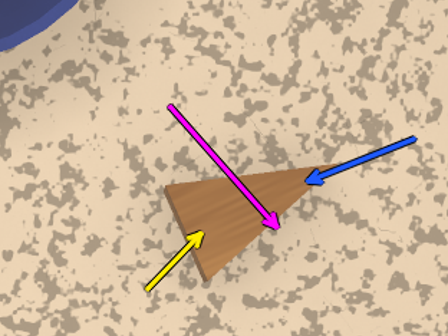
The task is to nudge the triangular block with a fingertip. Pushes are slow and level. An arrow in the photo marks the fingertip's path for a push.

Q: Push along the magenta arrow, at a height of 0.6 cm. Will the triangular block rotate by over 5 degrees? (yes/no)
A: yes
